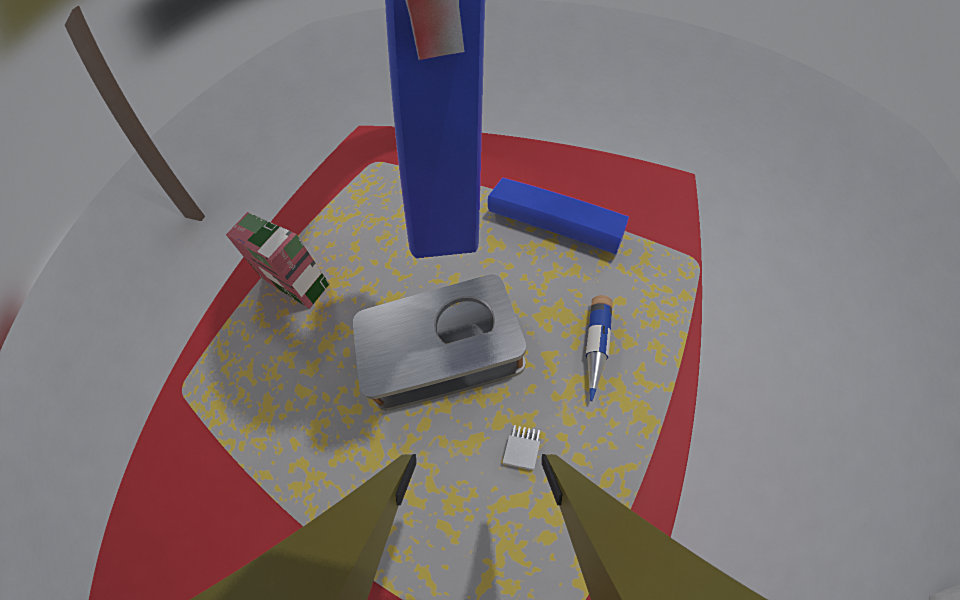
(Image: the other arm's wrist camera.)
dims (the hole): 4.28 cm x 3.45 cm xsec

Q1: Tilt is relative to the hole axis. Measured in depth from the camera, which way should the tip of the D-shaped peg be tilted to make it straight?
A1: Away from the camera

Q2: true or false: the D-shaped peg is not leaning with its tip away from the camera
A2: true

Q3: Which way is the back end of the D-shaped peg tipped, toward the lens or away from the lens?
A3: Away from the lens

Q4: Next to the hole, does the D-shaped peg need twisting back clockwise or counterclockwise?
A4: counterclockwise

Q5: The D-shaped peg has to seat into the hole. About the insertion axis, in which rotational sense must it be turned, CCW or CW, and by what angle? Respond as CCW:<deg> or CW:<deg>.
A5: CCW:5

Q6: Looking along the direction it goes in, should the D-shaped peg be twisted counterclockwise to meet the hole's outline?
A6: Yes.

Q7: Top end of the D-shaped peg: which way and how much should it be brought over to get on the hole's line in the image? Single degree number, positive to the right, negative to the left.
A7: -9°

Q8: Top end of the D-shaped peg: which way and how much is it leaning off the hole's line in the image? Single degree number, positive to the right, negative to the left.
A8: 9°

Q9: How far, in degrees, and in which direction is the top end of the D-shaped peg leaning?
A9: 9° to the right
